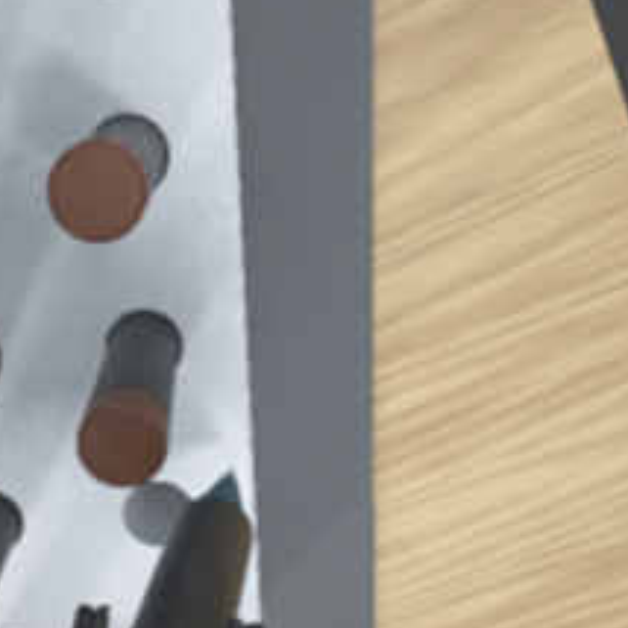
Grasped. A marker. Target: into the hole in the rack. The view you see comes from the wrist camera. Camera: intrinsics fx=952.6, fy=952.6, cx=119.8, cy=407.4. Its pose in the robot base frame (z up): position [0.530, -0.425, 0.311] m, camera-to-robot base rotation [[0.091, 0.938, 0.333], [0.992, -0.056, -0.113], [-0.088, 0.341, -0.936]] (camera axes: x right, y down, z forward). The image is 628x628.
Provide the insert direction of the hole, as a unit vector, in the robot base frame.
[0.00, 0.00, -1.00]
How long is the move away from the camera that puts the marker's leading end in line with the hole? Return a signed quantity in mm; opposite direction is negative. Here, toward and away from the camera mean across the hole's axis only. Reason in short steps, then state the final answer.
Leading end at (232, 471), hole at (158, 514)
Gap along the axis ≈ 14.2 mm
Pushed straight in, it lands at (230, 446)
Its miss has a component of 71.0 px closer to the camera
Scale that way ≈ 3.83 px/mm
Offset = 71.0 / 3.83 = 18.5 mm
=> 18.5
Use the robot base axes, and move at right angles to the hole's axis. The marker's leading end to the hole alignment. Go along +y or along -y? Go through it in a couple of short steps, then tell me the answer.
Move right ≈ -16.5 mm, along [0.10, 1.00, 0.00]
Move farther from the camera ≈ 18.5 mm, along [1.00, -0.10, 0.00]
y: -16.5 × 1.0 + 18.5 × -0.1 = -18.4 mm
=> -y
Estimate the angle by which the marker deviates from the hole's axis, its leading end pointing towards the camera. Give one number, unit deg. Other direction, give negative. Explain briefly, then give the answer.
If it were straight, the marker would be seen about 24° from end-on
It's seen about 24° from end-on
Its rear end leans 24 - 24 = 0°
=> 0
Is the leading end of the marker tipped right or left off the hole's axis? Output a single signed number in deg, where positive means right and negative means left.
8
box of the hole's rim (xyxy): [121, 480, 195, 547]
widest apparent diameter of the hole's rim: 74 px
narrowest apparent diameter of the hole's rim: 66 px
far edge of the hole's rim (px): (158, 547)
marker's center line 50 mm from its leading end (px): (197, 583)
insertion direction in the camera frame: [0.09, -0.34, 0.94]
